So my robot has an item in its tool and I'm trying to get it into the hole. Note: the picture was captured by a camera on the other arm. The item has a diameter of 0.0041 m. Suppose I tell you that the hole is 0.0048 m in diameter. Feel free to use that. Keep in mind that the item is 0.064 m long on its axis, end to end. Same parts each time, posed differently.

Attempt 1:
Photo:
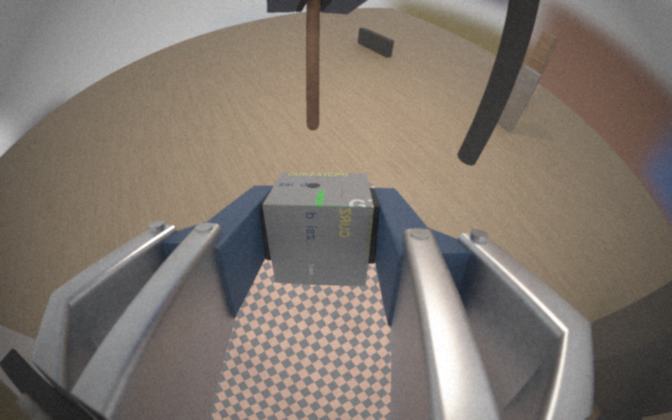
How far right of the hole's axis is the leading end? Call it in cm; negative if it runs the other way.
0.03
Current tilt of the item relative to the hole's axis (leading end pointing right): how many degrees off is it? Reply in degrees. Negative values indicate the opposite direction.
0
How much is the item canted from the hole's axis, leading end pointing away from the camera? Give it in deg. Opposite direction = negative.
0
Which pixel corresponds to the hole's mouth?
(313, 185)
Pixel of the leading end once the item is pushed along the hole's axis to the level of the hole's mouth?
(314, 187)

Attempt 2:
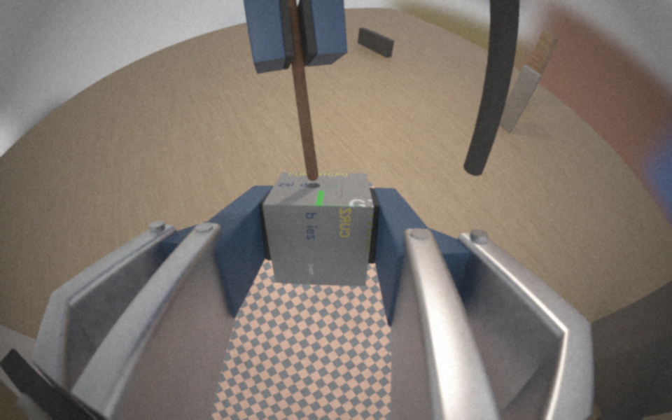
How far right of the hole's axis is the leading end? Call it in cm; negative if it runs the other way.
0.01
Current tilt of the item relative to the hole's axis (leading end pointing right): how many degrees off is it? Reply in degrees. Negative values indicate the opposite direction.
7
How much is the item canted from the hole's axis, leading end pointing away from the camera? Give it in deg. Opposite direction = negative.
-6
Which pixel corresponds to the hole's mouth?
(313, 185)
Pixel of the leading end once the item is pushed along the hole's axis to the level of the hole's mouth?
(313, 185)

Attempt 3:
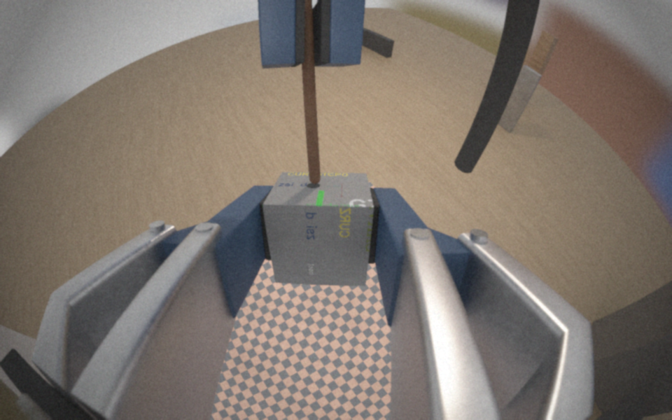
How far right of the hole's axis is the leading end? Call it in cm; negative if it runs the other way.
0.07
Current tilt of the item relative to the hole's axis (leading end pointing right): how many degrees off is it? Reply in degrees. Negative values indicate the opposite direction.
3
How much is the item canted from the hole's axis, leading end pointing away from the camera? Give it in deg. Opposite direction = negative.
-1
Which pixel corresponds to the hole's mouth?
(313, 185)
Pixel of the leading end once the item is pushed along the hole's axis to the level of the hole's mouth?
(315, 184)

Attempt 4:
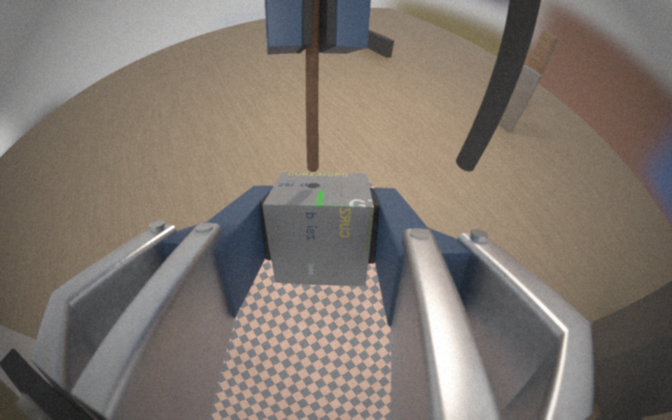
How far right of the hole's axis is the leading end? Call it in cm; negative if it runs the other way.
0.00
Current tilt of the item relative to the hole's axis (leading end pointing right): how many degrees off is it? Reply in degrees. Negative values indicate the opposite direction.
0
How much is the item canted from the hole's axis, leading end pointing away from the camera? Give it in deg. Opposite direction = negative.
0
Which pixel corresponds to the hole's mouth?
(313, 185)
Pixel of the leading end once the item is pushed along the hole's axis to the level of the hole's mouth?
(313, 185)

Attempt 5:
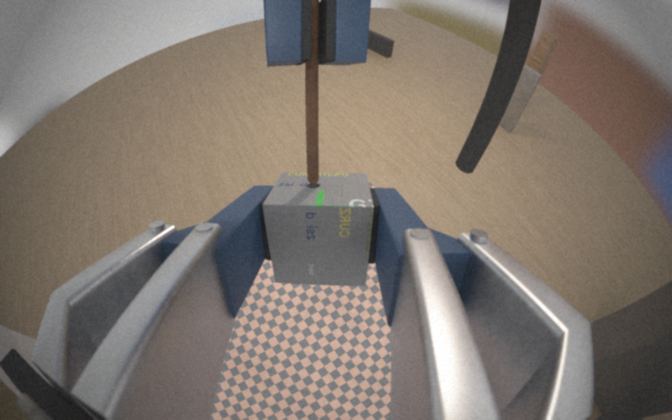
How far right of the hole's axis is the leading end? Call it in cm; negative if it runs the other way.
0.00
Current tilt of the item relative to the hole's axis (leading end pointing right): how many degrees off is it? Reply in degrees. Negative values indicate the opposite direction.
0
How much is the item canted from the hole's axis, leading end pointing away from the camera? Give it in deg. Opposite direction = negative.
0
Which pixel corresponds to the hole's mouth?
(313, 185)
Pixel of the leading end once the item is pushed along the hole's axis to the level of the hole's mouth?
(313, 185)

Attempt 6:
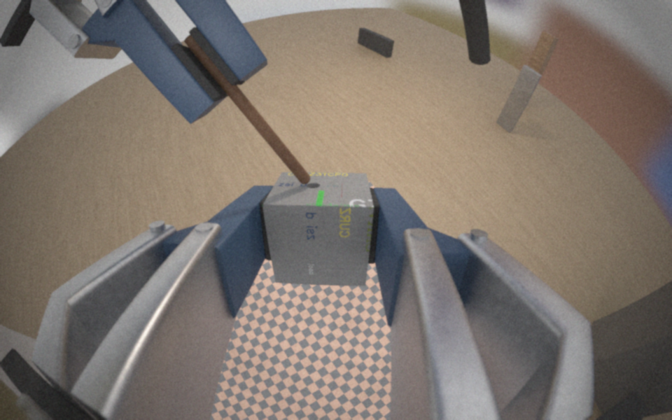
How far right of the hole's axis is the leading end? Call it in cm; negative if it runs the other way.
-0.19
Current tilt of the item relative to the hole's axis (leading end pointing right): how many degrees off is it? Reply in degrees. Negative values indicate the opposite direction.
34
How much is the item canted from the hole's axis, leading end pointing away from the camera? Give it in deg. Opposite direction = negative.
5
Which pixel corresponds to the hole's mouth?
(313, 185)
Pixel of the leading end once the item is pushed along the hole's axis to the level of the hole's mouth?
(308, 185)

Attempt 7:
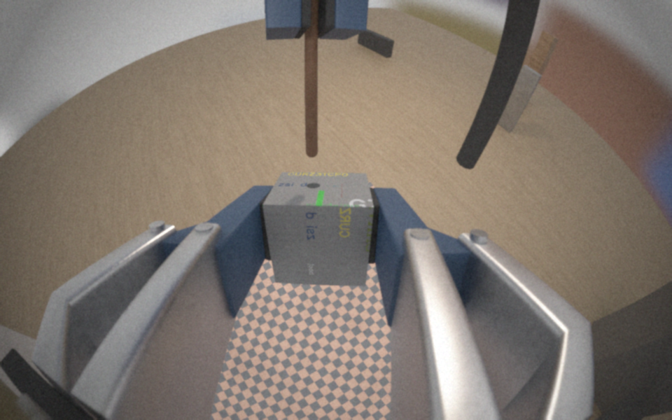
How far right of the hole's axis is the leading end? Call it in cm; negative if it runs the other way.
-0.02
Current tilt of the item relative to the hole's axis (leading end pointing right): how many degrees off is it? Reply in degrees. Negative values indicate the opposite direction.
0
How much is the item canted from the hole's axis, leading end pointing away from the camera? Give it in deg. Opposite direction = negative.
0
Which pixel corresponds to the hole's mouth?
(313, 185)
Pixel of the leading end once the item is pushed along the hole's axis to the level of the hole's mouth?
(312, 185)

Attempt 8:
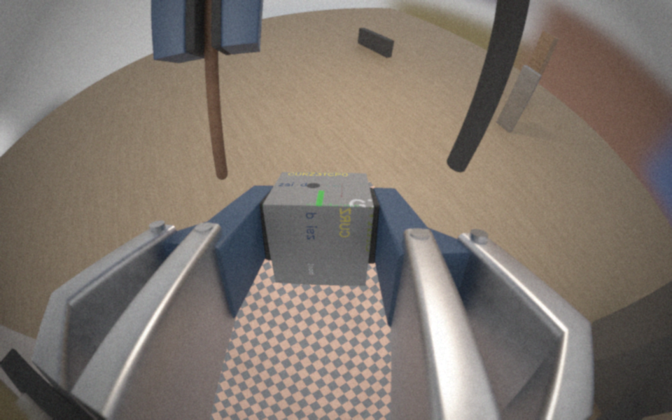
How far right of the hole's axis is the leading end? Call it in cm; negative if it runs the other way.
-3.08
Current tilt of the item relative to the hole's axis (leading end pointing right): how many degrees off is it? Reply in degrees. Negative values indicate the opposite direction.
-1
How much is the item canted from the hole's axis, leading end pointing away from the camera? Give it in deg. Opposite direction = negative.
5
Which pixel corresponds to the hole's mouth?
(313, 185)
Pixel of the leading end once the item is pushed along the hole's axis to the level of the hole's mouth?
(225, 195)
